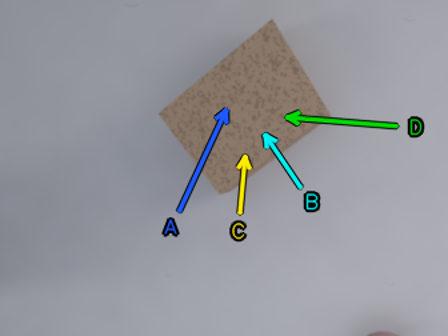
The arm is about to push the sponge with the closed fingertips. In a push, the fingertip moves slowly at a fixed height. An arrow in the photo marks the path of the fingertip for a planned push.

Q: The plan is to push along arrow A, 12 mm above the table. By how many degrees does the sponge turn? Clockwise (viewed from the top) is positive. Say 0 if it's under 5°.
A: 13
